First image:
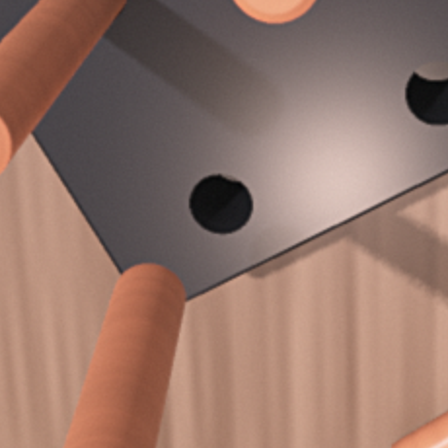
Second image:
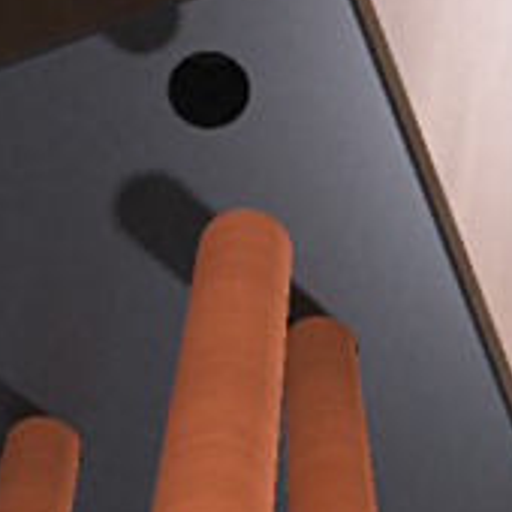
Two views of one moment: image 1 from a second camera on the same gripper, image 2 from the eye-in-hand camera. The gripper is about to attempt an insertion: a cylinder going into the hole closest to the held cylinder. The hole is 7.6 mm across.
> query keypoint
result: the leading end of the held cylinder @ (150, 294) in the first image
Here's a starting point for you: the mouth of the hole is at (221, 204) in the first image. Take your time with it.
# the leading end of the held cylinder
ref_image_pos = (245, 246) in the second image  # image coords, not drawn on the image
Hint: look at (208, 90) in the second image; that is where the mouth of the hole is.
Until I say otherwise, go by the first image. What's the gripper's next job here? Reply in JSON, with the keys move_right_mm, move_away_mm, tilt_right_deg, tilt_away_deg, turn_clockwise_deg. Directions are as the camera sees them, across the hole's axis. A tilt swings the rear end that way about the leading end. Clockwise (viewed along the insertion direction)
{"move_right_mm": 3.9, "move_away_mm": 0.6, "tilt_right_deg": -3, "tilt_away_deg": 2, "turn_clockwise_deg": 0}
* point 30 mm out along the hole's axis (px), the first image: (186, 308)
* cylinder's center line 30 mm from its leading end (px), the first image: (113, 435)
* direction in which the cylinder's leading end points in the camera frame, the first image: [0.02, -0.37, 0.93]
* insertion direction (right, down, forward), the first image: [0.08, -0.38, 0.92]
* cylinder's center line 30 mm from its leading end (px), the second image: (222, 432)
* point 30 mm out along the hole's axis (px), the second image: (204, 214)
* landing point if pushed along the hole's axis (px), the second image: (243, 114)
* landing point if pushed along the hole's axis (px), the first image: (191, 188)
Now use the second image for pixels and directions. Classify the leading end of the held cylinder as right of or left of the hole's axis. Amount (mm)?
right, 3 mm
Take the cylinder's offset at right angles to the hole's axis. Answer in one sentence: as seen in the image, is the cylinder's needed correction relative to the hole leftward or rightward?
Its needed correction is leftward.
